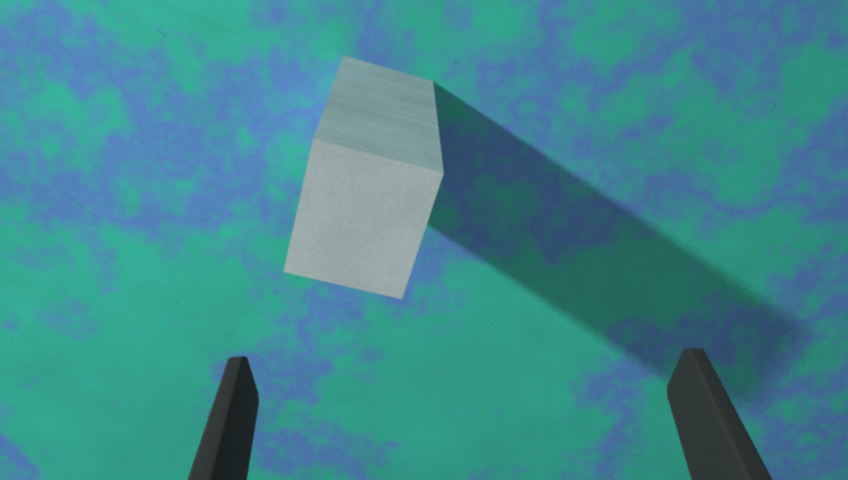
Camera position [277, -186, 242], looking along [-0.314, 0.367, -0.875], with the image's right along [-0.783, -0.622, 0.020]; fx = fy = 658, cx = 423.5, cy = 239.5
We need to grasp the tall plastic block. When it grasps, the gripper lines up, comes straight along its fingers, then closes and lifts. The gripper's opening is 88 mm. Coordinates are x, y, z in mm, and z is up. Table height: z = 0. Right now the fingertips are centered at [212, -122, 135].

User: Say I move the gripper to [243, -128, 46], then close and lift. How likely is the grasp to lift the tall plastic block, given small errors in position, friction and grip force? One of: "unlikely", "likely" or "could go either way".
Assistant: likely

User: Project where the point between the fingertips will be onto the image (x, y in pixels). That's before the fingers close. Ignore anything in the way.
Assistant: [381, 122]

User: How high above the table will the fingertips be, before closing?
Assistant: 46 mm

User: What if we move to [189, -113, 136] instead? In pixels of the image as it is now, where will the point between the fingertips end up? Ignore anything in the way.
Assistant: [518, 450]

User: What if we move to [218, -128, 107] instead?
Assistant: [453, 268]

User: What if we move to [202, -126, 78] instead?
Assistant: [487, 251]

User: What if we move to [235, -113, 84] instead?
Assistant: [366, 229]

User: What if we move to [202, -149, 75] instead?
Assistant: [541, 189]

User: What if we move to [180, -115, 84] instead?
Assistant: [520, 326]
